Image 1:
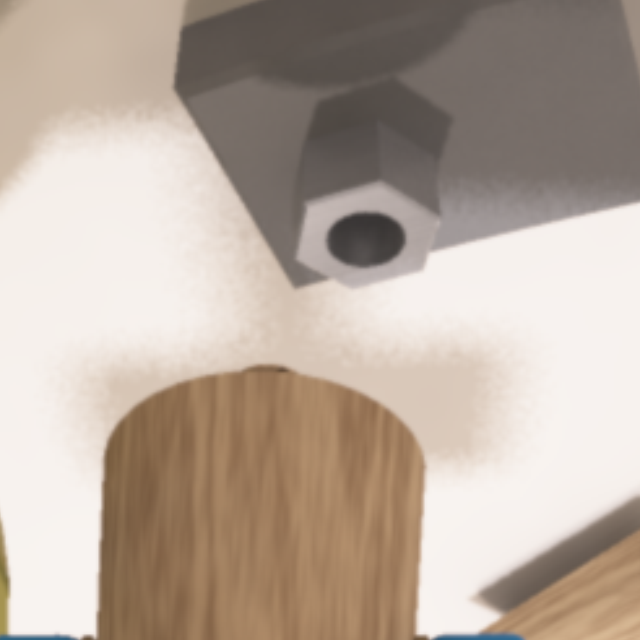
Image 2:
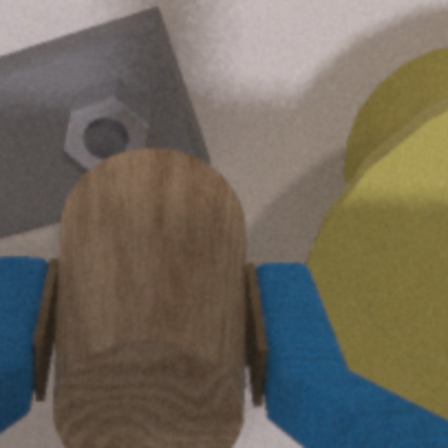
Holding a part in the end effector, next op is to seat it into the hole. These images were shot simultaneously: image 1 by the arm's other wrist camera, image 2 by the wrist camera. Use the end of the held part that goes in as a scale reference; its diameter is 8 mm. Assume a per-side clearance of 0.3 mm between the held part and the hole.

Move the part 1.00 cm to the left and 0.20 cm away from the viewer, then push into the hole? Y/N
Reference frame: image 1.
No. That move goes the wrong way. Swing the part's tail end 2 degrees to the right, pivoting on its tip. Move the part 1.00 cm to the right and 0.20 cm away from the viewer. Then slide it straight in.
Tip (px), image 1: (269, 388)
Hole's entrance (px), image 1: (365, 240)
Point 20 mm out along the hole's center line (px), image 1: (373, 383)
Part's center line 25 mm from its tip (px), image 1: (257, 615)
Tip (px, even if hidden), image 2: (153, 202)
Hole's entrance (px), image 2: (105, 138)
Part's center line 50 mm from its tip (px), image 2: (149, 388)
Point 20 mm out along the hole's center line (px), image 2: (95, 184)
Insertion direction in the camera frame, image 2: [0.06, -0.38, 0.92]
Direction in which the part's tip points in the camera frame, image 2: [0.02, -0.41, 0.91]
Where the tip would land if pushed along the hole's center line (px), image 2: (159, 151)
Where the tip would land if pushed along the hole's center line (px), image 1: (271, 229)
